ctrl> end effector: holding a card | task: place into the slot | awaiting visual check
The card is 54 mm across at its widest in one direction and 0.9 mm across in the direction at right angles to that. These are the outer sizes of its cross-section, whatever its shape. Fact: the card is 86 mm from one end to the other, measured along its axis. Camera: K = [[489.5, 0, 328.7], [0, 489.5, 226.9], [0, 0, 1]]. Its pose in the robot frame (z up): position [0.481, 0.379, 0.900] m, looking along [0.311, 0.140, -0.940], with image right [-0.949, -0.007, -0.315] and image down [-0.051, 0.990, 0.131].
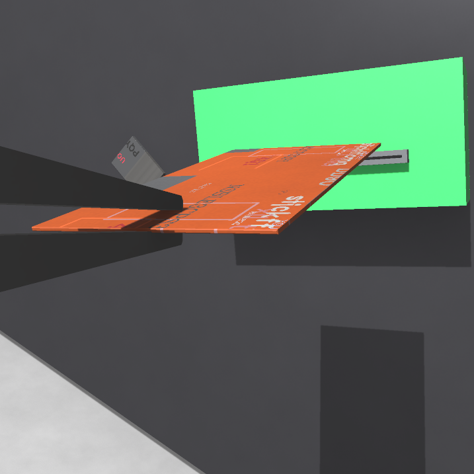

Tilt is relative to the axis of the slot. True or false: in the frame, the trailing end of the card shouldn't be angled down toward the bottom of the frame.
True
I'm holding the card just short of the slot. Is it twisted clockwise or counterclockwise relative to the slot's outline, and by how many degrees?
Clockwise, 2 degrees.
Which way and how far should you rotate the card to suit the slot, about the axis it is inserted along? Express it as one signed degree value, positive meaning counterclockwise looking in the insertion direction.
+2°
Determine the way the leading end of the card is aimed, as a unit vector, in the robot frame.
[0.01, -0.20, -0.98]
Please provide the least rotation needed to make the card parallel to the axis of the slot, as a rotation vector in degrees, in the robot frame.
[11, 1, 0]
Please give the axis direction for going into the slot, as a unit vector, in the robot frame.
[0.00, 0.00, -1.00]
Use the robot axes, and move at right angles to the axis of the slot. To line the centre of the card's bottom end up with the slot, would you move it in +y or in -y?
+y
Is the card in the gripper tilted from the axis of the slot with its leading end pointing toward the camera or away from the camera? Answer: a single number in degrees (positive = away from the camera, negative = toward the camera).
1
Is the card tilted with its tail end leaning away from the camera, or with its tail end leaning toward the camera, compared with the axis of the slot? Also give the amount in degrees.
1 deg toward
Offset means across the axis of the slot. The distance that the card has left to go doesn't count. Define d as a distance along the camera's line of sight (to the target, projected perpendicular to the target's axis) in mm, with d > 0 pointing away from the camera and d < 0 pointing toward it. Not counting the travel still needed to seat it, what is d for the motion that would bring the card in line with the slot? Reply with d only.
3.5
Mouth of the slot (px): (342, 160)
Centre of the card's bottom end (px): (303, 147)
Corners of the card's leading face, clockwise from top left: (236, 149), (377, 142), (377, 145), (237, 151)
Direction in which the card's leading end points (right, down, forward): [0.30, -0.32, 0.90]
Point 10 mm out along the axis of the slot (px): (336, 160)
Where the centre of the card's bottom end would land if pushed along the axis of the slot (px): (350, 150)
